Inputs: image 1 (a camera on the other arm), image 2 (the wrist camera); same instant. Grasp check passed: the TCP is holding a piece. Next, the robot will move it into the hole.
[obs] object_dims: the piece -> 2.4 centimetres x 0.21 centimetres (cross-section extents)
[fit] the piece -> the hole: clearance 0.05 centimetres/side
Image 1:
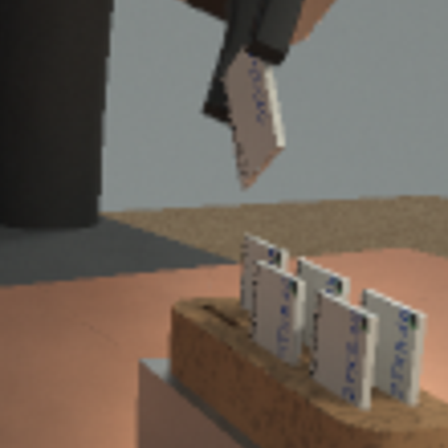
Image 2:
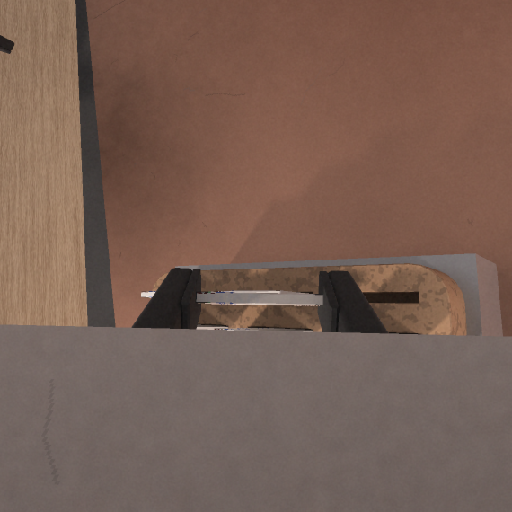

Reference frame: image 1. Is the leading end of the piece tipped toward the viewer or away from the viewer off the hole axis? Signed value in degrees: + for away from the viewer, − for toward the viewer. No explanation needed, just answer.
-31.2
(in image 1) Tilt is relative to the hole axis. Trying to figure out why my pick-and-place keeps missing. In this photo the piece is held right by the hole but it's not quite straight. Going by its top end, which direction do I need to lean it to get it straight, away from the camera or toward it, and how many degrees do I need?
Toward the camera, 31.2°
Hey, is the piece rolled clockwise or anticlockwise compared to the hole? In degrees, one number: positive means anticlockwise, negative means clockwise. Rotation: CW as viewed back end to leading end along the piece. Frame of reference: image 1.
0.0
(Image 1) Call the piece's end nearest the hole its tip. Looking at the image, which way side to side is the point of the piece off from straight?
Right
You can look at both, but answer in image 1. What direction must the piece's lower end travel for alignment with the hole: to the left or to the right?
left
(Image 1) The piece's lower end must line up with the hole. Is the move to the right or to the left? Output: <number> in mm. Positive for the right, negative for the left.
-8.2
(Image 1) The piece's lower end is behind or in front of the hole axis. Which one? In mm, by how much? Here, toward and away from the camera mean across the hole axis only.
12.3 mm in front
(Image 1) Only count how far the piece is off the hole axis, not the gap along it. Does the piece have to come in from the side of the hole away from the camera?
No
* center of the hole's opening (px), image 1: (221, 315)
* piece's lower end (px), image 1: (262, 168)
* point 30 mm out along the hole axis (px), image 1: (227, 202)
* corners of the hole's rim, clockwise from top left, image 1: (198, 305), (209, 304), (245, 327), (234, 328)
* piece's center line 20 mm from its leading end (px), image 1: (250, 95)
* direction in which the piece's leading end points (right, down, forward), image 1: [0.14, 0.96, -0.26]
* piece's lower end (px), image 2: (259, 300)
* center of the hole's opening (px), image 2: (375, 297)
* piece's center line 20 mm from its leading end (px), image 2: (259, 299)
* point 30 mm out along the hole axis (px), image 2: (331, 292)
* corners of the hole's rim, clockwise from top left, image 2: (336, 291), (418, 291), (418, 303), (336, 302)
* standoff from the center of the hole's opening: 40.7 mm
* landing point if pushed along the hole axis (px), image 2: (330, 305)
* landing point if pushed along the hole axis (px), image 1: (252, 329)
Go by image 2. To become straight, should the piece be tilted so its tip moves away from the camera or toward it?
It should be tilted so its tip moves toward the camera.
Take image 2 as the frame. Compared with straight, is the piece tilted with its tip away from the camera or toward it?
It's tilted with its tip away from the camera.
